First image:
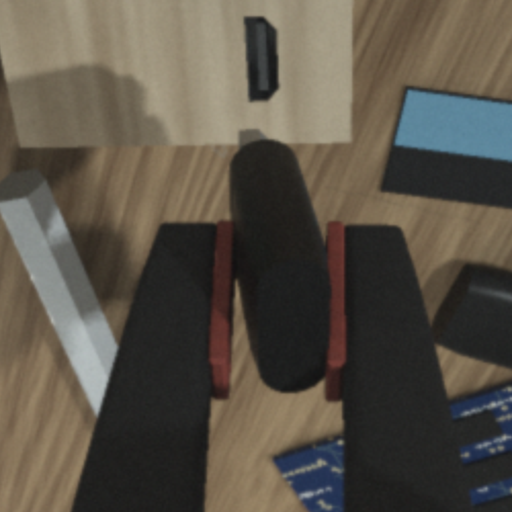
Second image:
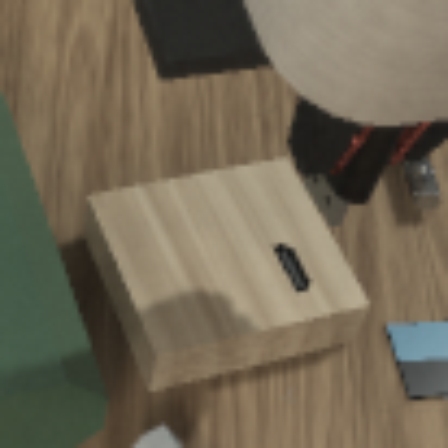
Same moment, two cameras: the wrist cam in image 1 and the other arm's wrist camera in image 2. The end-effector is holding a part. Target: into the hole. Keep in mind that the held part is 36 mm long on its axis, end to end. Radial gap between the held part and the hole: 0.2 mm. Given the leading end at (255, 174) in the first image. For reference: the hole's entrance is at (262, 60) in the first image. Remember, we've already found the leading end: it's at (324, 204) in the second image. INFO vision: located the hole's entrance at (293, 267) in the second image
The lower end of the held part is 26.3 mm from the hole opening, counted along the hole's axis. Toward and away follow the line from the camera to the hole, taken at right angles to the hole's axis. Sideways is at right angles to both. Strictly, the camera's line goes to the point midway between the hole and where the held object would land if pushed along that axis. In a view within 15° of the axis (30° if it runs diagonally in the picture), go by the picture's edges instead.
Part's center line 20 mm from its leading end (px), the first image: (275, 252)
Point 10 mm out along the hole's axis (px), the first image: (259, 92)
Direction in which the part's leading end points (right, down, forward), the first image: [-0.13, -0.57, 0.81]
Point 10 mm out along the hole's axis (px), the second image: (302, 240)
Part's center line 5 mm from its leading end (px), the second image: (331, 187)
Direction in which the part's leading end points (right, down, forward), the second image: [-0.16, 0.59, 0.79]
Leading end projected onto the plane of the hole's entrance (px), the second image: (298, 278)
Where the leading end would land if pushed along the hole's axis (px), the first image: (262, 80)
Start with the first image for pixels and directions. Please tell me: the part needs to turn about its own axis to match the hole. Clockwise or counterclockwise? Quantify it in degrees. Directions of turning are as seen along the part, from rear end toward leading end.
2 degrees counterclockwise
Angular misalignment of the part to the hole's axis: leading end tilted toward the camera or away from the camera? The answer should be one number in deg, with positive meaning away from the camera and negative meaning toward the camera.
6
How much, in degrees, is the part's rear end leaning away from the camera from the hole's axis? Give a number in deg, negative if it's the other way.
-6
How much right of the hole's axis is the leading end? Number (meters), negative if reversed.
0.0003
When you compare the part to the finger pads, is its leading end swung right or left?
Left
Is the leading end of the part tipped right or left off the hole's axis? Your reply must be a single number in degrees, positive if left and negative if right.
9
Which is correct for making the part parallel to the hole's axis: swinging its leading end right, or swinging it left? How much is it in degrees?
9 degrees right
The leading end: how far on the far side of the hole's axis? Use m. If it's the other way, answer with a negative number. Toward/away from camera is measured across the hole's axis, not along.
0.0034
